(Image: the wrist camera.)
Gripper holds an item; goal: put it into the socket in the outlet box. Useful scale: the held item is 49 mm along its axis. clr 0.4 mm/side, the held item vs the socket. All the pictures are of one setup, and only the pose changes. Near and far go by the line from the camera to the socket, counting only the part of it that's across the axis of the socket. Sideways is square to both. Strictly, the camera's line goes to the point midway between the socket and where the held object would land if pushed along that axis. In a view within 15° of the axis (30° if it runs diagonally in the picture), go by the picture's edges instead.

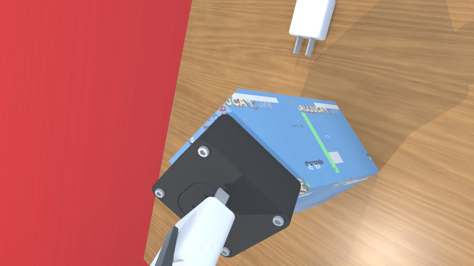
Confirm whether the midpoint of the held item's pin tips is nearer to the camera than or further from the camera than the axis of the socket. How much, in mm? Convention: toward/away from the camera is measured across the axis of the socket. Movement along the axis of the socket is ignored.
nearer, 13.2 mm
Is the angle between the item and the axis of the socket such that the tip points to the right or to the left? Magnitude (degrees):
left, 3°
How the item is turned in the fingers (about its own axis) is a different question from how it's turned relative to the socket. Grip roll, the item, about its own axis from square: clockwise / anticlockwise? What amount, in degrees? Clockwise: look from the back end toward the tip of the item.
0°
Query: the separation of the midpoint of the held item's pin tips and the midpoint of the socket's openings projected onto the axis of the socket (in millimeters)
2.5 mm

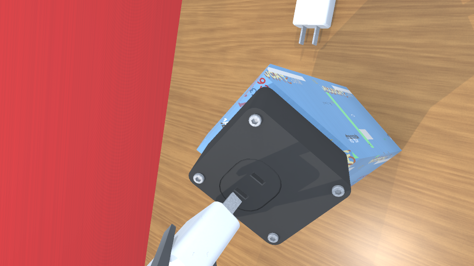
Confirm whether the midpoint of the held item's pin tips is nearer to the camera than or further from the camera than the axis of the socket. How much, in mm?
further, 10.3 mm
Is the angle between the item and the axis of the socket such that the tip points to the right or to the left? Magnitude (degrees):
right, 13°
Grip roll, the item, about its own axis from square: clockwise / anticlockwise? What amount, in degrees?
anticlockwise, 2°
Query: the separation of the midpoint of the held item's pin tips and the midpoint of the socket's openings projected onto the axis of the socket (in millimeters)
3.8 mm
